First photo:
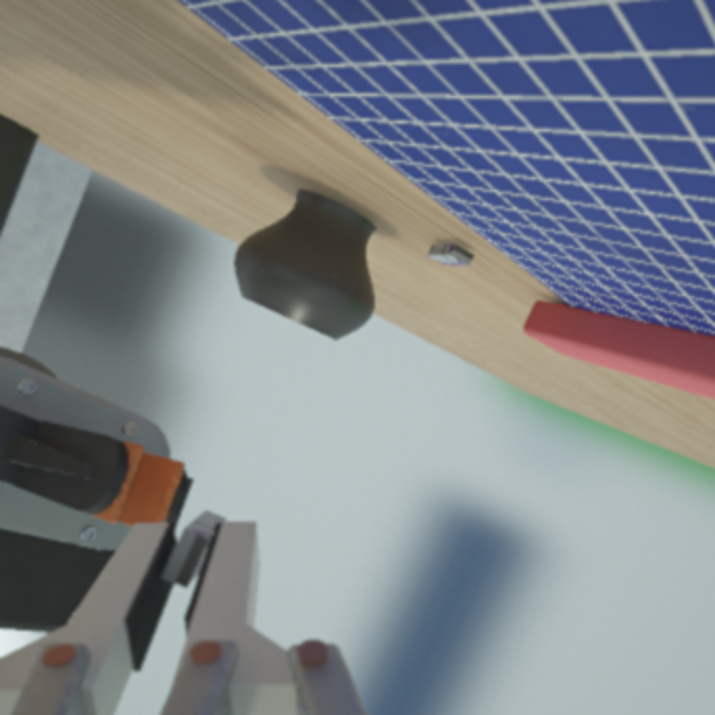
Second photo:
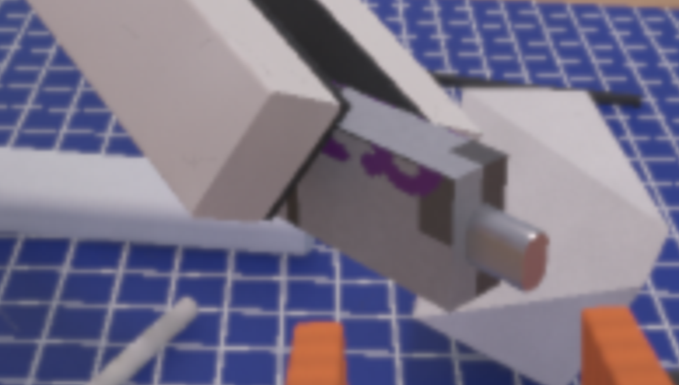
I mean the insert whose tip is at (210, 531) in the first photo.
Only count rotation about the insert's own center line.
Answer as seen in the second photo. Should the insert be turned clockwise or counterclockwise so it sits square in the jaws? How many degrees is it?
25° clockwise
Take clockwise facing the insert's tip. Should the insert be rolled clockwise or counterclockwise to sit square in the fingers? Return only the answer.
Clockwise
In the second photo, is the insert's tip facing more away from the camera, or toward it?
Toward
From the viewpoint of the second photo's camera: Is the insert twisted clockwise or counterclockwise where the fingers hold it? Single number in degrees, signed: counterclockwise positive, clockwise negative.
25
